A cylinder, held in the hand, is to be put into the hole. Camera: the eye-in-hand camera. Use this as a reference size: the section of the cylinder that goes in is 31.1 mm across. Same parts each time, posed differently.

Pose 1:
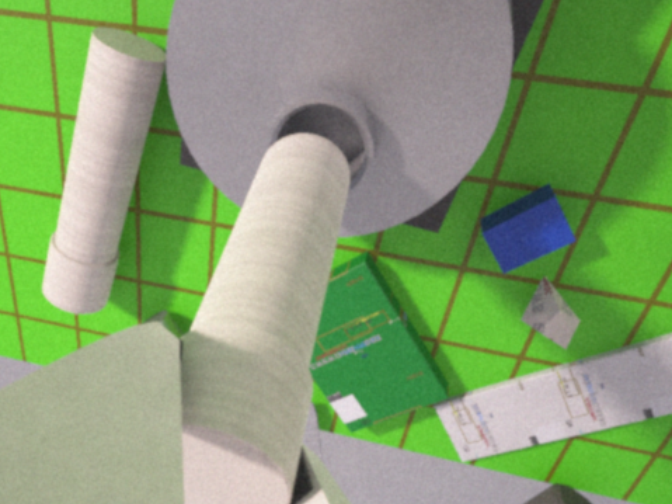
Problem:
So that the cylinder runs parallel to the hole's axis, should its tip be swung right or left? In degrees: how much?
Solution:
3° right

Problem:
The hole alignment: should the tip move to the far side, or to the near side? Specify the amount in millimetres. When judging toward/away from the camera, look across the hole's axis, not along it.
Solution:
4.0 mm to the near side

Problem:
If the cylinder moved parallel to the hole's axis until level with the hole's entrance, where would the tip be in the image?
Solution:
[310, 163]

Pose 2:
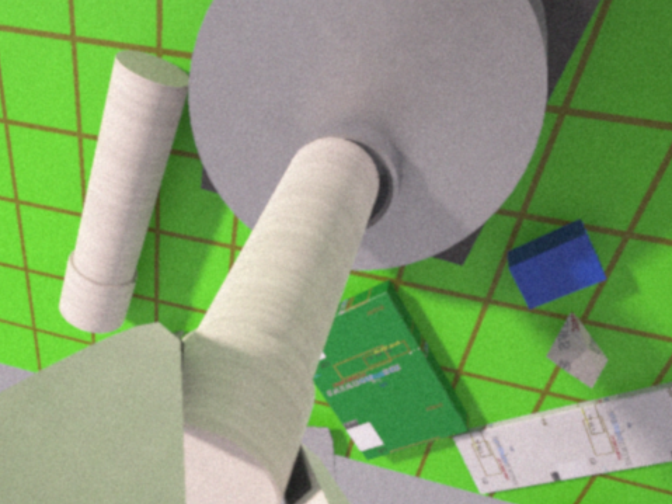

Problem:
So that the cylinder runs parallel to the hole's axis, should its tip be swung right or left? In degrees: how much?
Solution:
0°

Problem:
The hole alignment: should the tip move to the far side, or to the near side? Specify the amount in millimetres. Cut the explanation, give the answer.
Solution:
0.9 mm to the far side

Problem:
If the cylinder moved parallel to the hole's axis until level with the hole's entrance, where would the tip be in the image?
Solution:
[332, 182]

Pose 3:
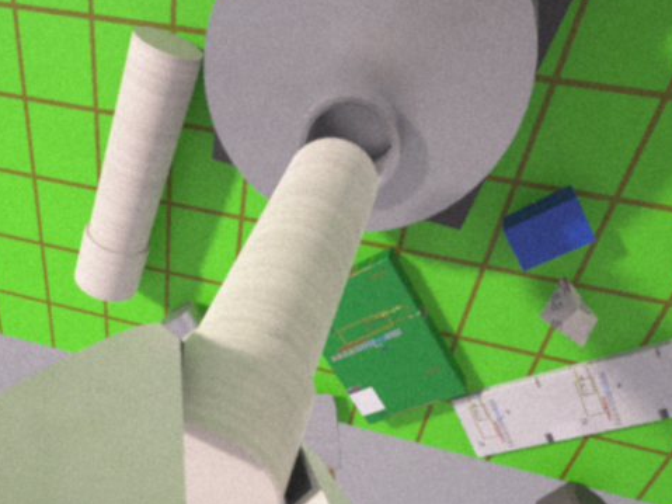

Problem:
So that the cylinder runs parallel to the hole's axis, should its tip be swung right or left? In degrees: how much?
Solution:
0°

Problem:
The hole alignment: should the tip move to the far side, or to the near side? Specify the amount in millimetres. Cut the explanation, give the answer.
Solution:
0.0 mm

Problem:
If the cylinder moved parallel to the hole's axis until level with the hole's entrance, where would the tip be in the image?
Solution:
[346, 150]

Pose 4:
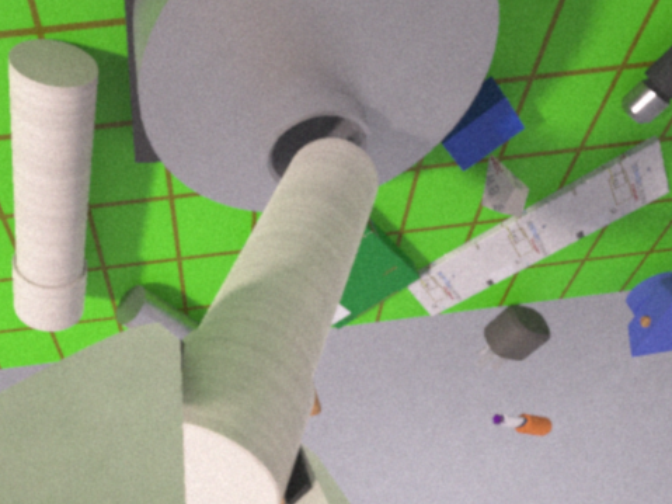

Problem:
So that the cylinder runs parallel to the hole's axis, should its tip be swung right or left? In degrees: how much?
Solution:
18° left

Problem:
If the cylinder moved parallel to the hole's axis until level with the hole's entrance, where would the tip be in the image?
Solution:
[324, 154]
